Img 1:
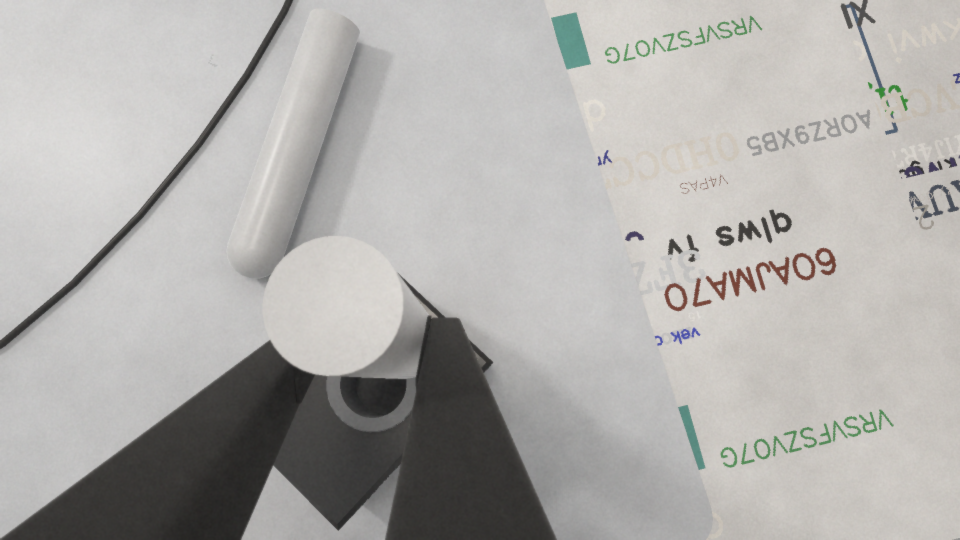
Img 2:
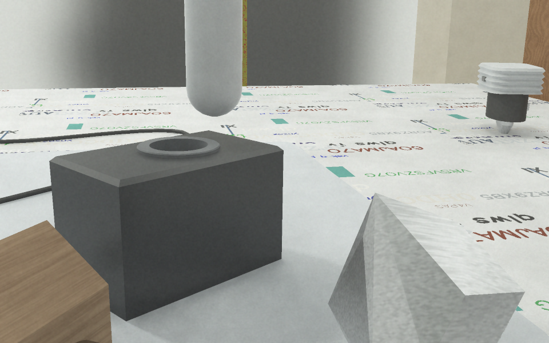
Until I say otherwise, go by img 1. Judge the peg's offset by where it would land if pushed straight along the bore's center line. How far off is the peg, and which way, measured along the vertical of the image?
12.2 mm toward the top
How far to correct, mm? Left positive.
12.1 mm
